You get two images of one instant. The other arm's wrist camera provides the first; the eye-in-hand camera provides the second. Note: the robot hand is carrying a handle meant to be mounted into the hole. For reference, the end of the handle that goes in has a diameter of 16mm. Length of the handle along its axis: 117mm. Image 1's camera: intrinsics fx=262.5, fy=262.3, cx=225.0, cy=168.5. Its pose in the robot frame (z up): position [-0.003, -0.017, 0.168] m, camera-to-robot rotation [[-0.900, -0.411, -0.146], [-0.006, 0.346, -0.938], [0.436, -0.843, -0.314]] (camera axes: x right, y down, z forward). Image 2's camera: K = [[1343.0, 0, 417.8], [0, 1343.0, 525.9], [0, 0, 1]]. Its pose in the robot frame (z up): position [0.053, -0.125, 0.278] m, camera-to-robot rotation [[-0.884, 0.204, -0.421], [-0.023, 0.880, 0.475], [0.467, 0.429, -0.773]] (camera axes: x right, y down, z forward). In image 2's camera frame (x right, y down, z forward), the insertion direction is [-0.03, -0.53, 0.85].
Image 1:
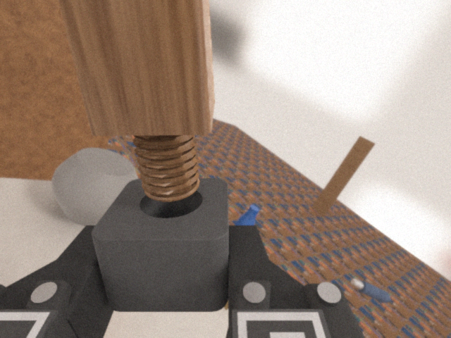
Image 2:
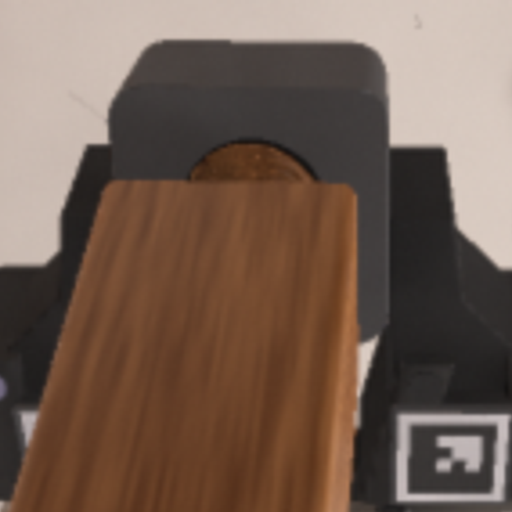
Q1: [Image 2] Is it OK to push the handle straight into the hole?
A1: Not yet. Tilt the handle's rear end 7 deg nearer to the camera, pivoting on its tip. Move the handle 2 mm further from the camera. Then slide it straight in.
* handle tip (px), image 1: x=172, y=185
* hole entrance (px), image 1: x=171, y=200
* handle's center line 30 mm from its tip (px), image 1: x=156, y=75
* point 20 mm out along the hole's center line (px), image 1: x=165, y=131
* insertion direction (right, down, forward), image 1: [0.00, 0.92, 0.40]
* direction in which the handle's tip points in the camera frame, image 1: [0.01, 0.86, 0.51]
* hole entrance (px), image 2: x=254, y=212
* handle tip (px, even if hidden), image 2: x=252, y=206
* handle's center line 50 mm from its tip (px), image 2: x=207, y=463
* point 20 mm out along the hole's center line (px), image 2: x=241, y=275
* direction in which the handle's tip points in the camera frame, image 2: [-0.02, -0.62, 0.78]
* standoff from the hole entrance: 4 mm
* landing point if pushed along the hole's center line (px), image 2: x=254, y=196
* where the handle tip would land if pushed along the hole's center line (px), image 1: x=173, y=197
